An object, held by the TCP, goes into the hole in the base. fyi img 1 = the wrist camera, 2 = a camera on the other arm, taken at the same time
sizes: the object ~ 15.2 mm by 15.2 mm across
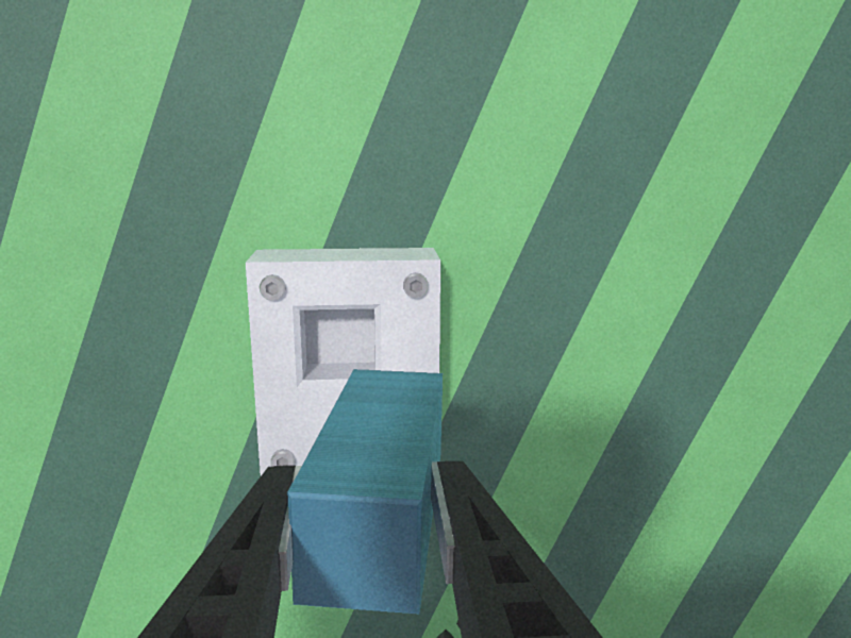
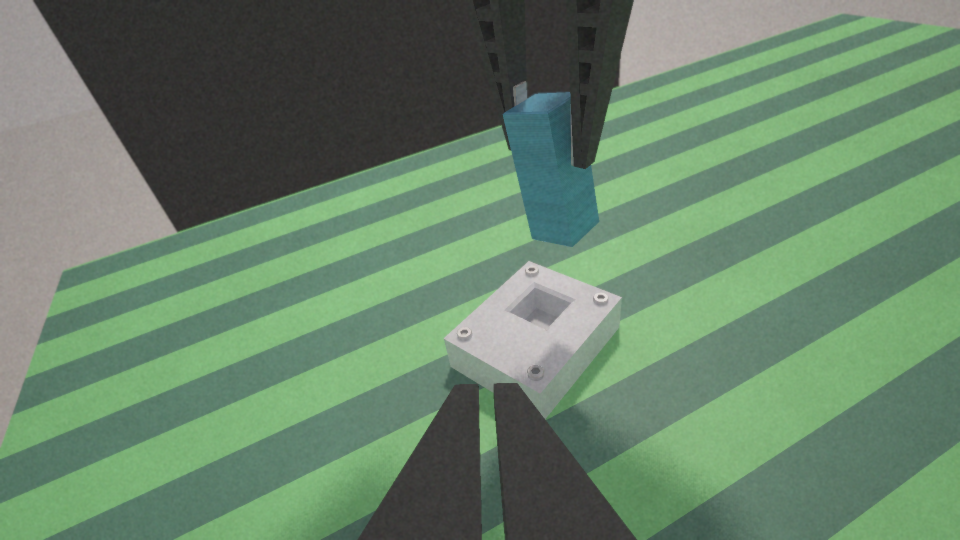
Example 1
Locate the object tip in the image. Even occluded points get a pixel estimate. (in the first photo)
[398, 411]

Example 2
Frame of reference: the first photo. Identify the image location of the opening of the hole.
[338, 346]

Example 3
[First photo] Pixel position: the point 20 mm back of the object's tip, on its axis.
[381, 467]

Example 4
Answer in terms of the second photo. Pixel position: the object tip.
[565, 231]

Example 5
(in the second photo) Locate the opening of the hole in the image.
[540, 305]

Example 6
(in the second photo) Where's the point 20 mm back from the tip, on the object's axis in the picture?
[554, 173]

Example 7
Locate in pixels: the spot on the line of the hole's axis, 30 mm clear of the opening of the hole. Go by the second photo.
[535, 239]

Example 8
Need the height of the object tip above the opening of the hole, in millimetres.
37.3

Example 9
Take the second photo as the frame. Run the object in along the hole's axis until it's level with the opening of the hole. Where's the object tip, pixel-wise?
[567, 316]

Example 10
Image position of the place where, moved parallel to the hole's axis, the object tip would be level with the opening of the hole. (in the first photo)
[390, 344]

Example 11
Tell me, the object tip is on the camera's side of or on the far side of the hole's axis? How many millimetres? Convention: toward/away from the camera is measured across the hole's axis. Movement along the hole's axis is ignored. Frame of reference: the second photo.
6.6 mm to the camera's side

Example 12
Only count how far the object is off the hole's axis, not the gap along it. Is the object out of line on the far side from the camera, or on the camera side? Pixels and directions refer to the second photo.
On the camera side, 6.6 mm.

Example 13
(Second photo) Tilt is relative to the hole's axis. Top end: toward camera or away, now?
away

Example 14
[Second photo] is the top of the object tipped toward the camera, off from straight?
no

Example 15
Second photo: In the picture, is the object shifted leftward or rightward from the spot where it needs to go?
It's shifted rightward.

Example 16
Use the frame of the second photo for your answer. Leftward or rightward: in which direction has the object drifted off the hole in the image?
Rightward

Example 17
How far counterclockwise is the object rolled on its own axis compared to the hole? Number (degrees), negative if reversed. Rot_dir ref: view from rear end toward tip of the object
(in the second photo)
-1
